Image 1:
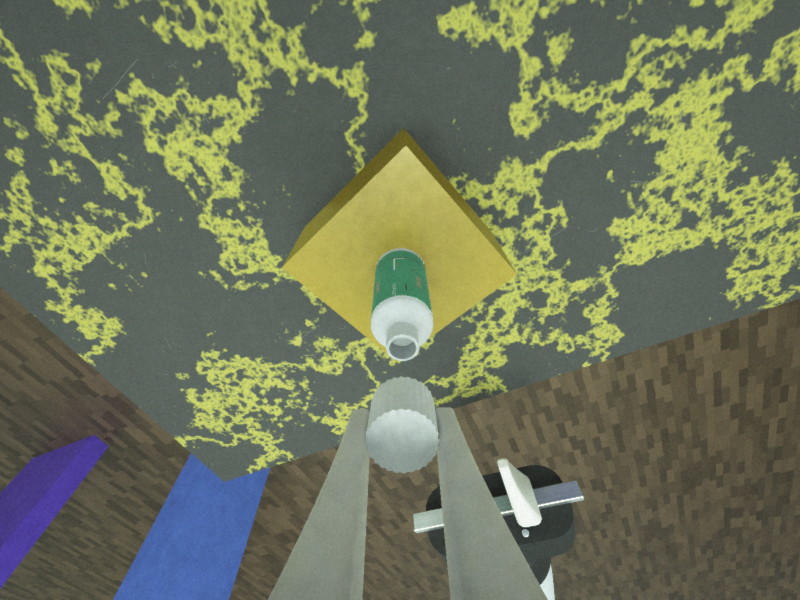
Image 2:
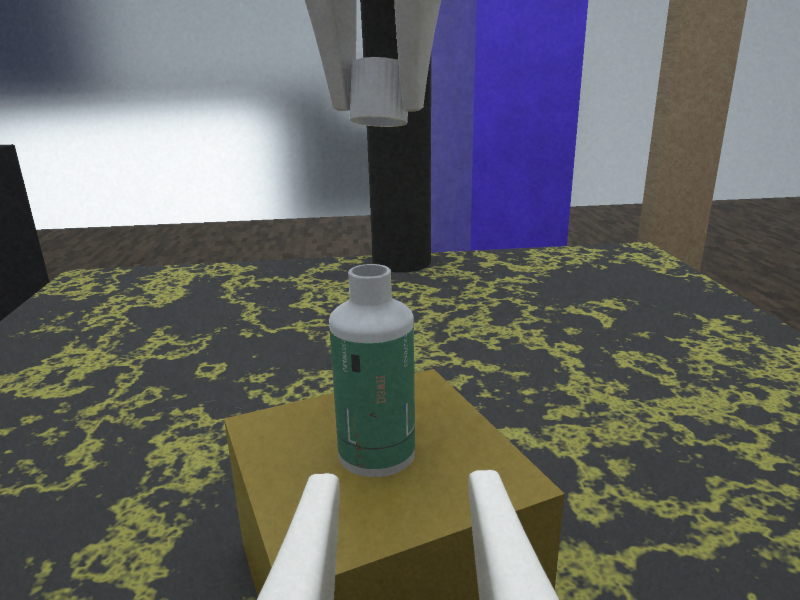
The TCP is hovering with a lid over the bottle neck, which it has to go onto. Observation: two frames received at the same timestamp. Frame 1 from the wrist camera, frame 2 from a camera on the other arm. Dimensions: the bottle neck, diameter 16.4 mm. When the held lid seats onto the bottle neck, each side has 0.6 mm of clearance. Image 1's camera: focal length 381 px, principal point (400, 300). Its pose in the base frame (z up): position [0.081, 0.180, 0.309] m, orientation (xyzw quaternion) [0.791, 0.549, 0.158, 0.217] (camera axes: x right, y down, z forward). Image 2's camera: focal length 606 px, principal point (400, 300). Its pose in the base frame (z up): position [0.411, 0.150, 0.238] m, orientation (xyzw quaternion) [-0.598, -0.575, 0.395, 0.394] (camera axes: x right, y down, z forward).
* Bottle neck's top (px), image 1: (402, 348)
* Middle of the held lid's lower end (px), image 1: (402, 405)
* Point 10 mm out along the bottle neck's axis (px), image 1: (403, 361)
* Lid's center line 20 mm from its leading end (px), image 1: (402, 440)
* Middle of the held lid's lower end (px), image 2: (378, 121)
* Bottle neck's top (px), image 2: (369, 270)
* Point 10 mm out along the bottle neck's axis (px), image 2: (368, 245)
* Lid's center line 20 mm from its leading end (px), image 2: (381, 66)
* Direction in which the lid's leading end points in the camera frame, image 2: [-0.05, 0.99, 0.11]
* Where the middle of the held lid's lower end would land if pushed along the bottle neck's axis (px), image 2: (382, 256)
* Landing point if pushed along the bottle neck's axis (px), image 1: (400, 318)
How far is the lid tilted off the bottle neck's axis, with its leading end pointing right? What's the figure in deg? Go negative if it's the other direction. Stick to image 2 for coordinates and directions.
-5
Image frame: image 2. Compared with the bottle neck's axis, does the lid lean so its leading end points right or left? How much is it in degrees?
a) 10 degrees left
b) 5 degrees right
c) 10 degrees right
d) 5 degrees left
d
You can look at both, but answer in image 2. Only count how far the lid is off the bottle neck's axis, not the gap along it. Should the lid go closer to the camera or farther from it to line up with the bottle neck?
Closer
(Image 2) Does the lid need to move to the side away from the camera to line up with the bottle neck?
No
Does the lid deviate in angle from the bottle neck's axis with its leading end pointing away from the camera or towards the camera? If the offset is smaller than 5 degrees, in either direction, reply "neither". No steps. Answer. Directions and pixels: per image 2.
Towards
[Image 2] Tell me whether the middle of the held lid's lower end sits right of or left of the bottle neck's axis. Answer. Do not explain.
Right
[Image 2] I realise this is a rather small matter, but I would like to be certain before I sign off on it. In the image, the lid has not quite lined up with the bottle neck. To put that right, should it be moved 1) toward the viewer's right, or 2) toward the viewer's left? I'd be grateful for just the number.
2
